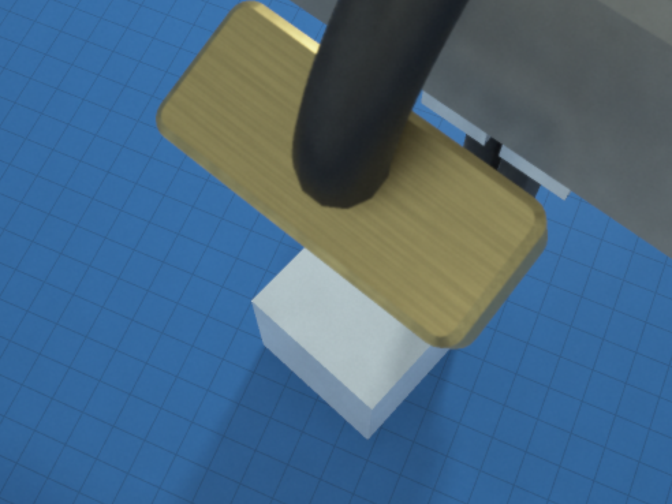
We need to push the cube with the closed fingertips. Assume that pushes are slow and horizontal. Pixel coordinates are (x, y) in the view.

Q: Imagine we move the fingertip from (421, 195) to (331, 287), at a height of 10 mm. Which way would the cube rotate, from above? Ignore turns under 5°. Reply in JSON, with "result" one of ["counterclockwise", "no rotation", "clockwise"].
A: {"result": "counterclockwise"}
